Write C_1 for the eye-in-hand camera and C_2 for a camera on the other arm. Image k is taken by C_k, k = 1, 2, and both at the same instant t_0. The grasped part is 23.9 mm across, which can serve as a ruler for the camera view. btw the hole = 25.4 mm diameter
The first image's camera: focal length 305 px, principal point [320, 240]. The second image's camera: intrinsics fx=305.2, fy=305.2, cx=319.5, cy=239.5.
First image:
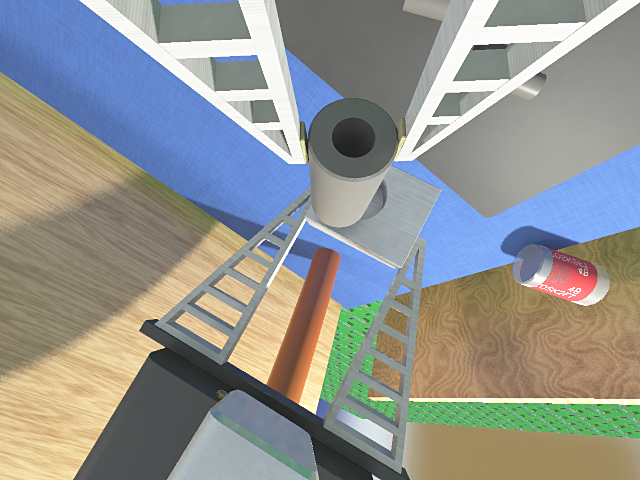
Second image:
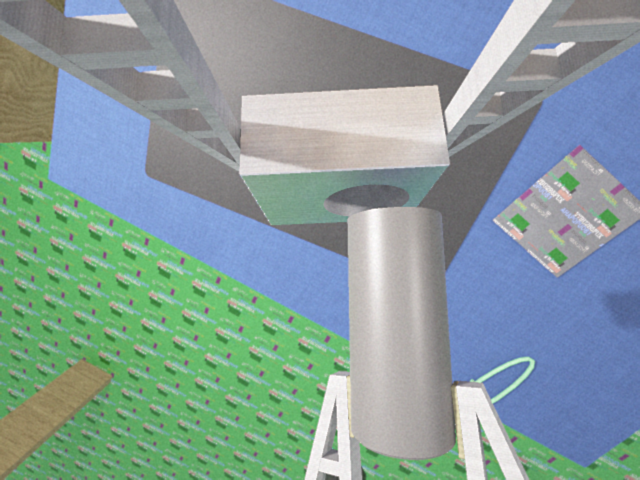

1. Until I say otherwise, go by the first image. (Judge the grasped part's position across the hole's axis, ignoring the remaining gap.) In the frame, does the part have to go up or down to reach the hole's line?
It has to go up in the frame.

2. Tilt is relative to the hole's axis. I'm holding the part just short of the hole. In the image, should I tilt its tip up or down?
Up

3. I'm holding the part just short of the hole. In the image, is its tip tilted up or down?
Down

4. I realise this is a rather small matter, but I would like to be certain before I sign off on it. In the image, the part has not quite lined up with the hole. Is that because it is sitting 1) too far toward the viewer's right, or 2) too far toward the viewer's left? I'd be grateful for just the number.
2

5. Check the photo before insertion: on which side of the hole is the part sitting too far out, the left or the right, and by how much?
The left, 9 mm

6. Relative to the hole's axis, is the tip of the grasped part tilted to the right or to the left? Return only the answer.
left

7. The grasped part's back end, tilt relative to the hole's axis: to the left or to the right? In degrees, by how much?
right, 4.7 degrees
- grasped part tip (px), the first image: [339, 200]
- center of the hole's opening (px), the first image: [359, 192]
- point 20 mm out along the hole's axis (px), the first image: [362, 178]
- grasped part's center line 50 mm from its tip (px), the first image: [352, 141]
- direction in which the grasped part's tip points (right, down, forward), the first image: [-0.01, 0.18, 0.98]
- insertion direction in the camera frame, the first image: [0.07, 0.11, 0.99]
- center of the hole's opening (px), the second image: [365, 202]
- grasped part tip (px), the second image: [393, 218]
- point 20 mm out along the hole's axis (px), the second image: [371, 268]
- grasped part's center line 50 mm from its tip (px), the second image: [401, 423]
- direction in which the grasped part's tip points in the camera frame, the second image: [0.00, -0.99, 0.15]
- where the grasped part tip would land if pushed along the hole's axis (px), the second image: [390, 189]
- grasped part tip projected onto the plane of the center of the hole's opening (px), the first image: [339, 204]

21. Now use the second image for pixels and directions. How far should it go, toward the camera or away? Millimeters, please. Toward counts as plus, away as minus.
-8 mm

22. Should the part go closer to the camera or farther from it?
Farther

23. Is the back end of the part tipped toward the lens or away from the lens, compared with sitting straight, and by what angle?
Away from the lens, 5.3°

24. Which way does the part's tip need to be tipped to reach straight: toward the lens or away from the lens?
Away from the lens, by 5.3°.
